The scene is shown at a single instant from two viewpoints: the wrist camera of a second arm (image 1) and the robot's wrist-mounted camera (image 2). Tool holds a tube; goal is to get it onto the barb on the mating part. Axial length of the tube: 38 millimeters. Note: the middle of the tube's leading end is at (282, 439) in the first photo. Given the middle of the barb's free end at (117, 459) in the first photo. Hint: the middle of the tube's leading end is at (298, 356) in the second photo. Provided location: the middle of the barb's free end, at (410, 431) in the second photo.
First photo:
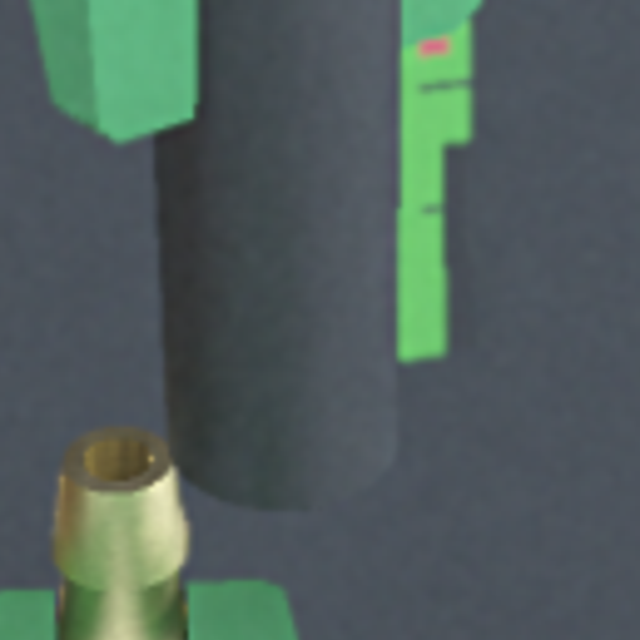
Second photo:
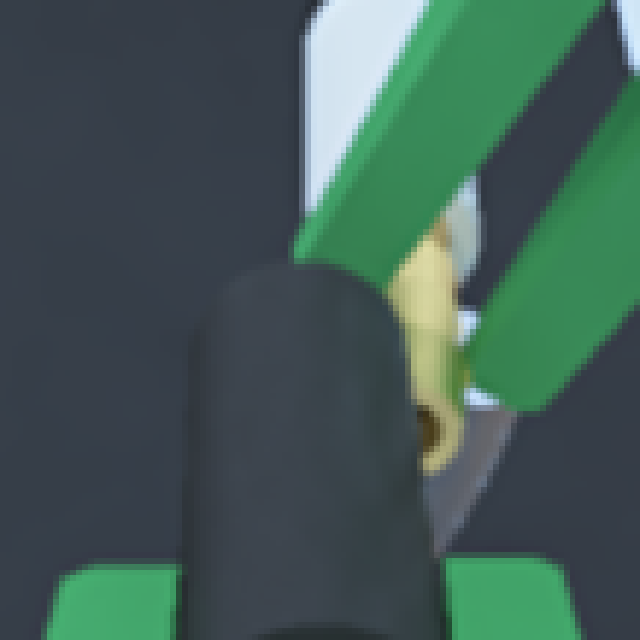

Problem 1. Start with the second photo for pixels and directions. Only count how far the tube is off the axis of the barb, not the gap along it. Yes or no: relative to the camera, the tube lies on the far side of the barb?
No
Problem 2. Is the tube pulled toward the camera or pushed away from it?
pulled
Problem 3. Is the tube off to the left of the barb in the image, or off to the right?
It's off to the left.
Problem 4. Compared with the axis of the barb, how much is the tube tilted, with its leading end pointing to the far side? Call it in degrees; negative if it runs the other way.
0
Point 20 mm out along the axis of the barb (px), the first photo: (110, 181)
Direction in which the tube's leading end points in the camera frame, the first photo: [0.02, 0.93, 0.38]
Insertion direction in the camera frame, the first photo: [0.00, 0.93, 0.37]
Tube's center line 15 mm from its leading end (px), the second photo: (304, 487)
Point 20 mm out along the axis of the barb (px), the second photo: (425, 614)
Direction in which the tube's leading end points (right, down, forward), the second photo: [-0.08, -0.28, 0.96]
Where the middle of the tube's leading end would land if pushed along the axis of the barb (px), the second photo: (299, 336)
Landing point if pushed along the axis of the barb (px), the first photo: (282, 474)
